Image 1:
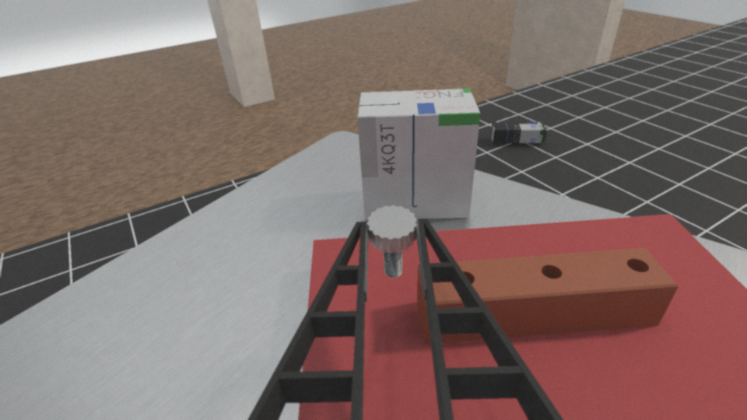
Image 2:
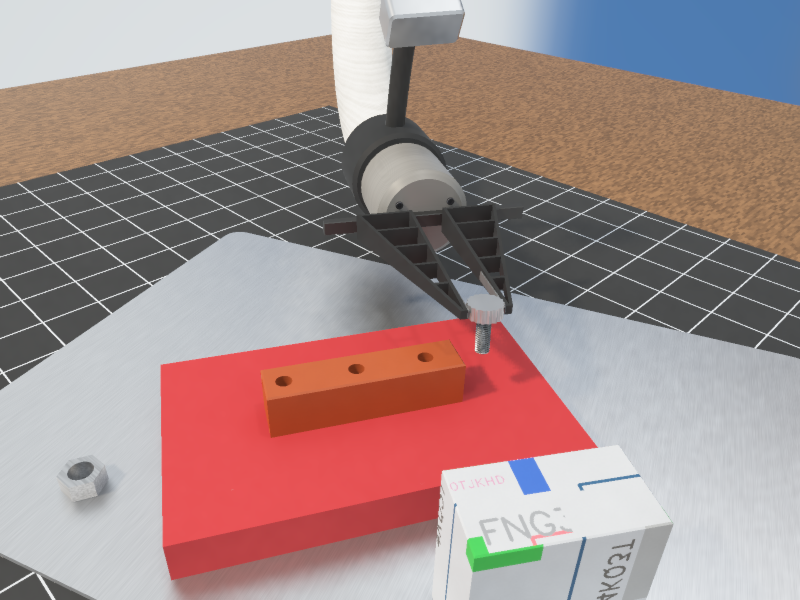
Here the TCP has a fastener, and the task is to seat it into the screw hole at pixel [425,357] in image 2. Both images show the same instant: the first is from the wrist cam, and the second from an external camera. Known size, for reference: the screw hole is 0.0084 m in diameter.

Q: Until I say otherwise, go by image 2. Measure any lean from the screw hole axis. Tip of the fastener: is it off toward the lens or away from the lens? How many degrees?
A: Toward the lens, 4°
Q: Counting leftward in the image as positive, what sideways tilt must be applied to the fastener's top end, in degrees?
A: -2°
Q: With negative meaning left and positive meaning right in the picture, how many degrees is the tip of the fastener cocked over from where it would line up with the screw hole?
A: 2°
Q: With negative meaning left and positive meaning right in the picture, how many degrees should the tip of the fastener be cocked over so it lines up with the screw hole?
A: -2°
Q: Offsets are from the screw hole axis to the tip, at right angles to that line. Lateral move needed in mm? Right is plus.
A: -29.2 mm
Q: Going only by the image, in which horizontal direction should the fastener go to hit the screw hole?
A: Leftward
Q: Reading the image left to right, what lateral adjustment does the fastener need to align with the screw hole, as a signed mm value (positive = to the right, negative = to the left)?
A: -29.2 mm
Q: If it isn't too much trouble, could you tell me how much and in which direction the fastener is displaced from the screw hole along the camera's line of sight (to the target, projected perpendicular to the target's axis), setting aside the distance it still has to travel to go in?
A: 7.3 mm away from the camera
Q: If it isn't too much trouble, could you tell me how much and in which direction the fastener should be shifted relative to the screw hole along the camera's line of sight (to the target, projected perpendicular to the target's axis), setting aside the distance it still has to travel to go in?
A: 7.3 mm toward the camera
